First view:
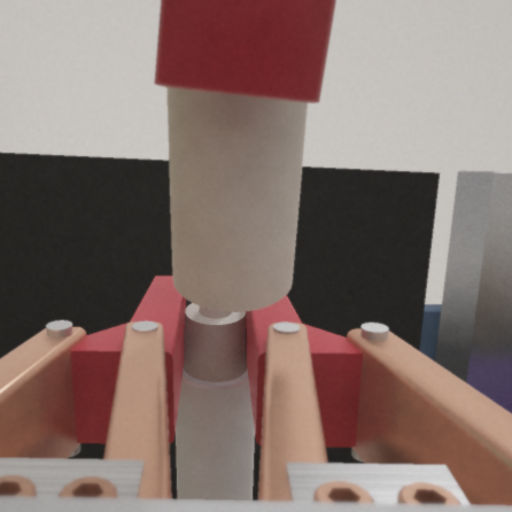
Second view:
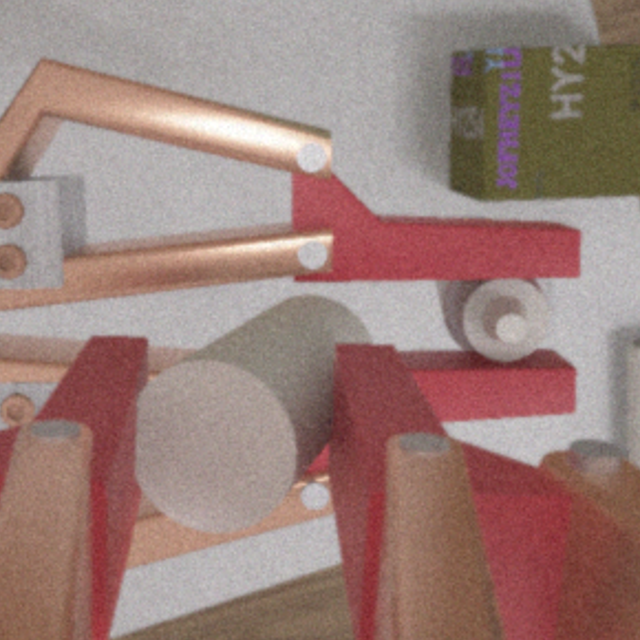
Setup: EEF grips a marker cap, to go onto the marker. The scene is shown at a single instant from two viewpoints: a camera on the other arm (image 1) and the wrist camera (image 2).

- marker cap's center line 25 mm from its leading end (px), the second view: [268, 396]
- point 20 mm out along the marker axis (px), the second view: [524, 353]
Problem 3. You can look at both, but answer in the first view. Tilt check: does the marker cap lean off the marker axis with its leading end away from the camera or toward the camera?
away
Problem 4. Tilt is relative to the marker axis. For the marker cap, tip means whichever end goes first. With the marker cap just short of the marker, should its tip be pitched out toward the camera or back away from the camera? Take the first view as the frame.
Out toward the camera
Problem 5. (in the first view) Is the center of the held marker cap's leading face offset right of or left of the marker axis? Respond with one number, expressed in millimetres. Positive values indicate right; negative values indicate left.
3.1
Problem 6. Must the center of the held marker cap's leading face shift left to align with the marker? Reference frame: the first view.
yes
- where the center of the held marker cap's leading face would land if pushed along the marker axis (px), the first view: [231, 338]
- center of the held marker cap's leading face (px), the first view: [232, 279]
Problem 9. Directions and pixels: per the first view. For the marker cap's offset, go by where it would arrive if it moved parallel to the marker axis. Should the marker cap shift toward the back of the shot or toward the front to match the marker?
Toward the back
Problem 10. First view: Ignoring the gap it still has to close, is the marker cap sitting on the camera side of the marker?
Yes
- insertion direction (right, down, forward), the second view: [0.18, -0.19, 0.97]
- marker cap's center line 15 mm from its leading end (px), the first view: [234, 196]
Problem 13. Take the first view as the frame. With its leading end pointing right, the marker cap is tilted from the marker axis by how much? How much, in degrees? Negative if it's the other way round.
0
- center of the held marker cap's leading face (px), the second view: [311, 359]
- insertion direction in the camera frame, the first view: [0.01, 0.92, 0.38]
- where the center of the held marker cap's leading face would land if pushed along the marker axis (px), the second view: [316, 345]
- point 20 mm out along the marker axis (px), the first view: [216, 184]
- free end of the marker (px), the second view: [511, 329]
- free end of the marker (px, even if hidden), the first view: [215, 273]
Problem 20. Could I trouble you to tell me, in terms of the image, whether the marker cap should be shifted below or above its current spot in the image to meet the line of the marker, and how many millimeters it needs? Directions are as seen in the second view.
Above, 3.7 mm
